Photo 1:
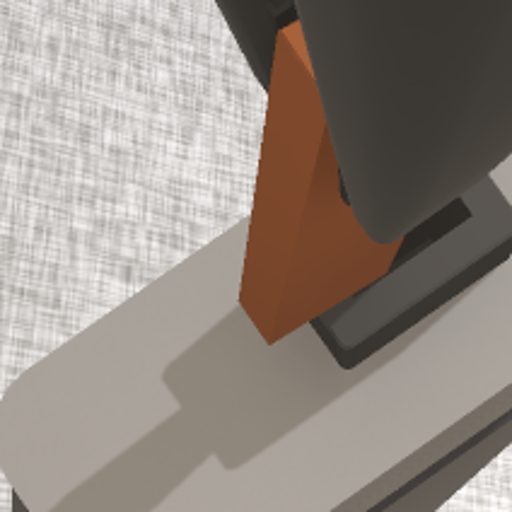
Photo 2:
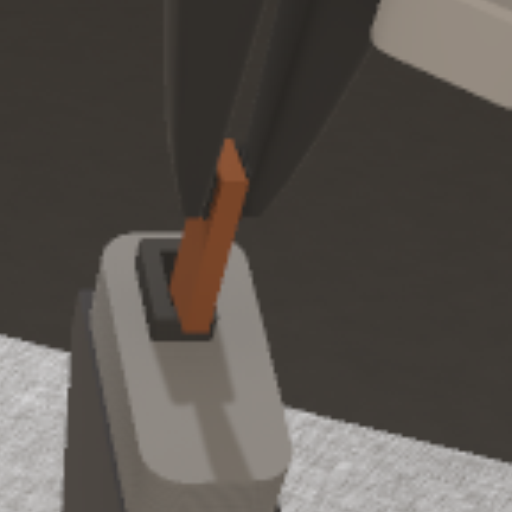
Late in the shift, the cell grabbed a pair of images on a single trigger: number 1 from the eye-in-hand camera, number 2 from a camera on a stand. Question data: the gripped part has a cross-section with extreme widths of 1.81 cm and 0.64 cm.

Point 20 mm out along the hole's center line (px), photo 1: (407, 145)
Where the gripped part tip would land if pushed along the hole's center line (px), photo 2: (187, 316)
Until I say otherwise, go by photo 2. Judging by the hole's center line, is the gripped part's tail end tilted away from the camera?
Yes
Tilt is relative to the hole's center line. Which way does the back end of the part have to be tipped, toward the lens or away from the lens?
Toward the lens
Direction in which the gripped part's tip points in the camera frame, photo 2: [-0.17, 0.70, 0.69]
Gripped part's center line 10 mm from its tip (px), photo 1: (326, 248)
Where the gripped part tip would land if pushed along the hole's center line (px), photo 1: (314, 294)
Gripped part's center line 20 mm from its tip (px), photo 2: (205, 246)
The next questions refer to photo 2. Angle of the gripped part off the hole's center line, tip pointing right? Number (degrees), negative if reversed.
0
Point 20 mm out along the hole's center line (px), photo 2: (191, 223)
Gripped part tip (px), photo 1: (313, 287)
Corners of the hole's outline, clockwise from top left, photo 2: (159, 251), (185, 251), (197, 304), (171, 305)
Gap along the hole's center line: 2.0 mm
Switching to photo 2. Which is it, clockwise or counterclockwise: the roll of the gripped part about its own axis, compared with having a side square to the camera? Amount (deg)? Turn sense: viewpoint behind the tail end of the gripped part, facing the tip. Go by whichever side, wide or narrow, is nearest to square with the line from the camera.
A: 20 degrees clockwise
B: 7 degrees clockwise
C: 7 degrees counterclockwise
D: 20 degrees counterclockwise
D
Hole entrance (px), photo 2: (178, 278)
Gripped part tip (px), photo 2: (188, 311)
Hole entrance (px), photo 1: (397, 235)
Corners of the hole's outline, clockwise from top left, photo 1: (322, 254), (441, 171), (473, 215), (353, 298)
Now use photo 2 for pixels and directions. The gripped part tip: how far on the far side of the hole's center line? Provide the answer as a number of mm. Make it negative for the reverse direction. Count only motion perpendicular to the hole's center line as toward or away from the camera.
-12.2
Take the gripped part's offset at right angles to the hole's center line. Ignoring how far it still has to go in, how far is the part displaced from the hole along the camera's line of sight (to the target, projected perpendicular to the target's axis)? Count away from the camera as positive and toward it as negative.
-12.2 mm
